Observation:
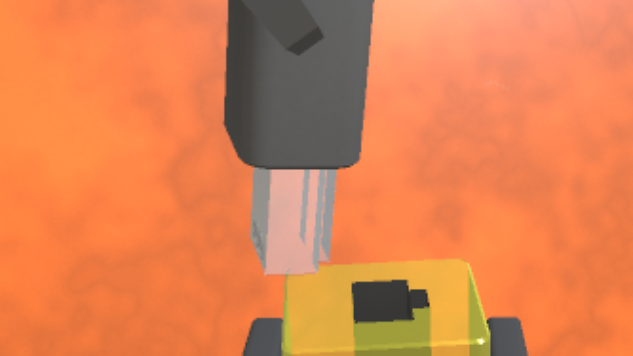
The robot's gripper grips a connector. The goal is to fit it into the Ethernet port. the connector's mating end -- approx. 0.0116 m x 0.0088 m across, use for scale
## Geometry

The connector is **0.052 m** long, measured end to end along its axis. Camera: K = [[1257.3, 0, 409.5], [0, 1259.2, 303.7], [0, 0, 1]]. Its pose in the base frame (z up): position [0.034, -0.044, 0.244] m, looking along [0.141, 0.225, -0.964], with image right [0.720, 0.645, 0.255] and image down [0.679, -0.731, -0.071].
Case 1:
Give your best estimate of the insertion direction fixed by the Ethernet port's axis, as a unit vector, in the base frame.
[0.69, -0.55, -0.46]
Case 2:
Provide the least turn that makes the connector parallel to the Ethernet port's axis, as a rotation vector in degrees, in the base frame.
[0, -5, 6]
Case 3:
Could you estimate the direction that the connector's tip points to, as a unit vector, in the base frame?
[0.59, -0.62, -0.51]
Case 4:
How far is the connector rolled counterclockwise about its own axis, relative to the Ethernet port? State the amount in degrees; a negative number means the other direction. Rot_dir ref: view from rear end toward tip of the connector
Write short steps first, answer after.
Across its tip, its midline runs from (248, 256) to (316, 255)
Matched to the Ethernet port, that would run from (248, 254) to (317, 258)
So it's rolled about 12° counterclockwise
So: 12
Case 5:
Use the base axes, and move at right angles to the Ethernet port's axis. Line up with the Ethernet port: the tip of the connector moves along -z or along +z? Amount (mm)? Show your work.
Move right ≈ 12.1 mm, along [0.69, 0.70, 0.20]
Move to the far side ≈ -7.3 mm, along [-0.21, 0.46, -0.86]
z: 12.1 × 0.2 + -7.3 × -0.86 = 8.7 mm
So: 8.7 mm +z
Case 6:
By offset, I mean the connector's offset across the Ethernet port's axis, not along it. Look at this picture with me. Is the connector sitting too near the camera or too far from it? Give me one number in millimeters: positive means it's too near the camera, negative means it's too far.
-7.3 mm
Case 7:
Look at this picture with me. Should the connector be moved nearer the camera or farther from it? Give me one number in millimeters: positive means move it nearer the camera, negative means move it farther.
+7.3 mm
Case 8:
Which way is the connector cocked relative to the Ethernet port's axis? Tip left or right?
Left
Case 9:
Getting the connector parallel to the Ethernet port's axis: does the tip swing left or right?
Right
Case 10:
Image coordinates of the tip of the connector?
(282, 256)
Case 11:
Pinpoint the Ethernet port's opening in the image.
(381, 300)
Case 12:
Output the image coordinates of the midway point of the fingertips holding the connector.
(311, 12)
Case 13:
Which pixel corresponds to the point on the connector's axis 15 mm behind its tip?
(289, 144)
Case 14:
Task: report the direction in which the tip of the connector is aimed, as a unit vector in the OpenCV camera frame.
[-0.10, 0.89, 0.44]
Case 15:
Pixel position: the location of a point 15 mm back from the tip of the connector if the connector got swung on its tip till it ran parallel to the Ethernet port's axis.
(274, 143)
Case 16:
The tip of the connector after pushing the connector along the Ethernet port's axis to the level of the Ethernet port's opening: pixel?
(284, 282)
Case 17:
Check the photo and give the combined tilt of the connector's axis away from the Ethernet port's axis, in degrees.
7
